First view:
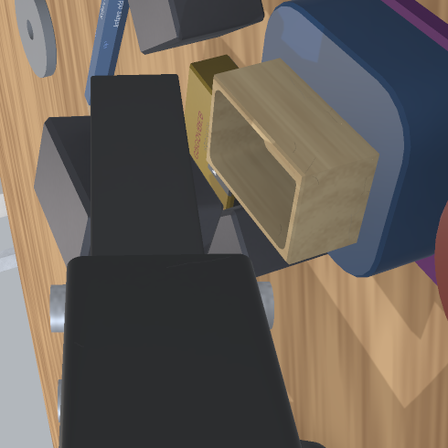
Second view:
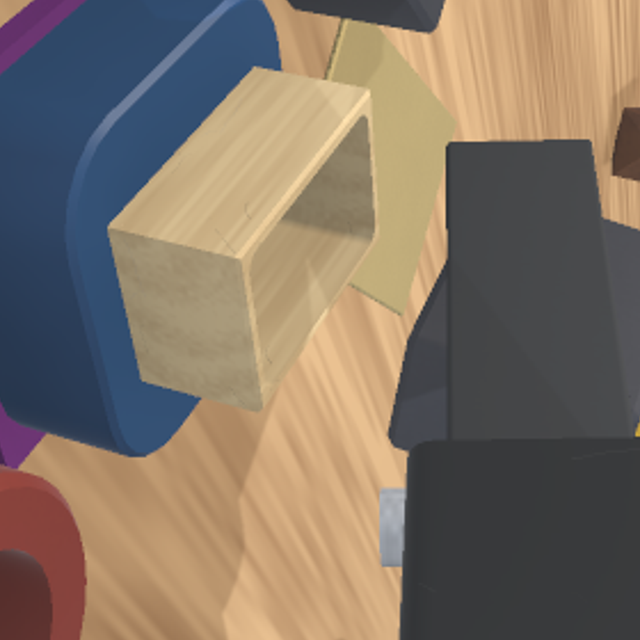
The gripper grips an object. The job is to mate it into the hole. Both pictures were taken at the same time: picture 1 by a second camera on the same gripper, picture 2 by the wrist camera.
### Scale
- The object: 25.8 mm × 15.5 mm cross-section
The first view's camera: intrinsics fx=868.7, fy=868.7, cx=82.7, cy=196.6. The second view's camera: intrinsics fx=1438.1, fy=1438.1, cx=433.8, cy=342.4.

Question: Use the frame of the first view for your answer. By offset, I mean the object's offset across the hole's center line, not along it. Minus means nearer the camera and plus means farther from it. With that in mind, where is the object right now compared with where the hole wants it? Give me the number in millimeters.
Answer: -3.2 mm
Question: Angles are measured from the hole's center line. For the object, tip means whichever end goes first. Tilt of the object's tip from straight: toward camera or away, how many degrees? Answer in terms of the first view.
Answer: Away, 5°
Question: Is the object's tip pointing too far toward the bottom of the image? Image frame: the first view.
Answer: Yes
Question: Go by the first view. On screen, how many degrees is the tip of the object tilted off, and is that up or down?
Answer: 11°, down
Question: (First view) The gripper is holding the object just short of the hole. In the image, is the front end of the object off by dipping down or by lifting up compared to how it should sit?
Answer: down
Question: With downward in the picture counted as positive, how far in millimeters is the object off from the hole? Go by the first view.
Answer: +0.9 mm
